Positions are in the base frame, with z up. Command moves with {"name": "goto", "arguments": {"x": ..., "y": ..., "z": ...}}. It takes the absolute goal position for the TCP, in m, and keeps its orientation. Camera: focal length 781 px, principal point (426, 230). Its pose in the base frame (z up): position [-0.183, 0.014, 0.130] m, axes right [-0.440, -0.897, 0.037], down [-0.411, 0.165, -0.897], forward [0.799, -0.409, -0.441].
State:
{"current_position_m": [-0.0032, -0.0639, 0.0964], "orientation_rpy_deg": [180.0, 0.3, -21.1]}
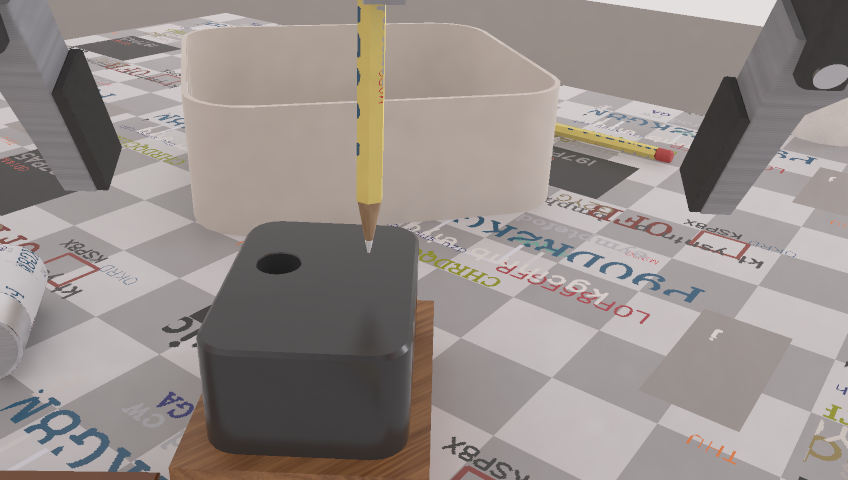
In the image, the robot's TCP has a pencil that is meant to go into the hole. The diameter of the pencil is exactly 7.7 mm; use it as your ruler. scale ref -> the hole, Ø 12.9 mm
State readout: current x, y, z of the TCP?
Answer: [-0.0032, -0.0639, 0.0964]

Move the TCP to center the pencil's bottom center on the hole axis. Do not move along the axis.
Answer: {"name": "goto", "arguments": {"x": 0.0164, "y": -0.0437, "z": 0.0964}}
